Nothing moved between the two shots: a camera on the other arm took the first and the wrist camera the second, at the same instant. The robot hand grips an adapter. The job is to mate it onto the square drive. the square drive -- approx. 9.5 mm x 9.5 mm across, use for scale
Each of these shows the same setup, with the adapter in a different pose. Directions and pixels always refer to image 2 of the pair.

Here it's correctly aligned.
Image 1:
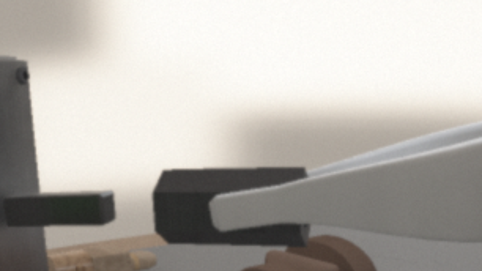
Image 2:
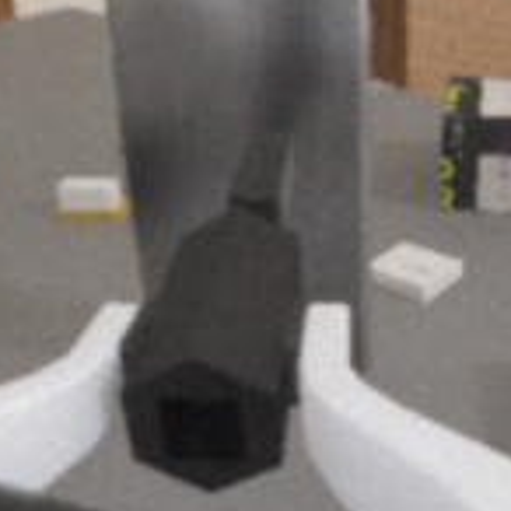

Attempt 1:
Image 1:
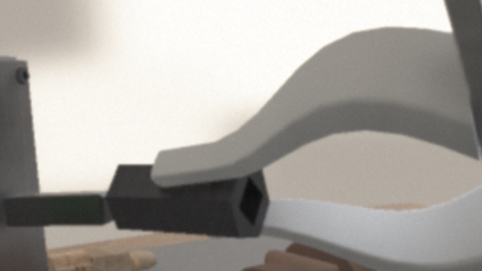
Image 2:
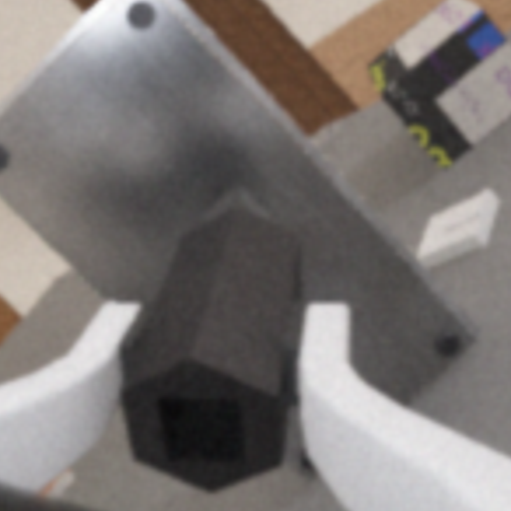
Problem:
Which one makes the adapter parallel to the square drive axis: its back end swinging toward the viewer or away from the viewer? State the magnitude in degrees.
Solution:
toward, 8°
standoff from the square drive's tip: 6.1 mm
